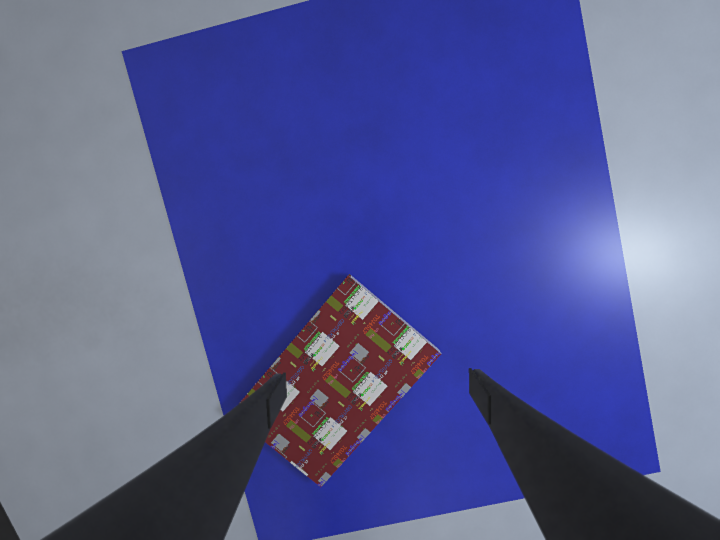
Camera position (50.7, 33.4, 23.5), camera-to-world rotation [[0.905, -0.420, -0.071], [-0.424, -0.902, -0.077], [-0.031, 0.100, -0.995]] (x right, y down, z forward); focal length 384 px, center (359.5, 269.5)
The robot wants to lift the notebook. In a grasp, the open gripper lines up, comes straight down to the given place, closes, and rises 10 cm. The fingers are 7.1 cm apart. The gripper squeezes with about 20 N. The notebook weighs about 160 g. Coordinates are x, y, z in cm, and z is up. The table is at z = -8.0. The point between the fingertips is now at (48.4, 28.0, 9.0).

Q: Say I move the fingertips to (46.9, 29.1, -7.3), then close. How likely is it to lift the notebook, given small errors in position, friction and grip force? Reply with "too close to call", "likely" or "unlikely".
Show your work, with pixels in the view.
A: Open fingertips: (308, 301) and (395, 298)
Their height above the table: 0.7 cm
Way in: clear.
The fingers overlap it by 0.6 cm from their tips.
They meet a corner or a slope.
That's too steep for friction to hold.
Answer: unlikely

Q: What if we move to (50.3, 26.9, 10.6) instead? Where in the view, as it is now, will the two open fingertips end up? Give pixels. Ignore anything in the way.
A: (338, 409) and (544, 405)

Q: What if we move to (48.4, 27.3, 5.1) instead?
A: (309, 365) and (454, 361)

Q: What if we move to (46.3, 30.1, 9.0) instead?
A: (213, 358) and (394, 353)

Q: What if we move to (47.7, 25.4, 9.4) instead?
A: (295, 454) and (479, 451)

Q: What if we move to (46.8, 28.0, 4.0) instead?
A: (279, 360) and (414, 356)

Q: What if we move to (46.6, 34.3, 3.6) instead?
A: (224, 252) and (360, 248)

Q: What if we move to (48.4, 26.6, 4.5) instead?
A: (318, 373) and (457, 370)

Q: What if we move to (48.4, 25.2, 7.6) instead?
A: (321, 427) and (486, 424)
